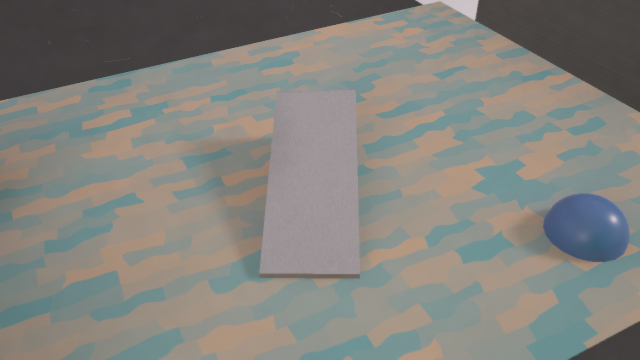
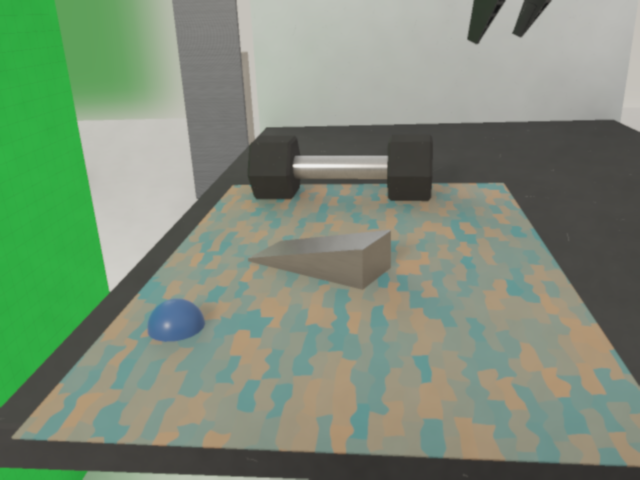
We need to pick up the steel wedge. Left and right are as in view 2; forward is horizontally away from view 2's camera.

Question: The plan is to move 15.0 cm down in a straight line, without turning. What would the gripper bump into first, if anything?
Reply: Nothing
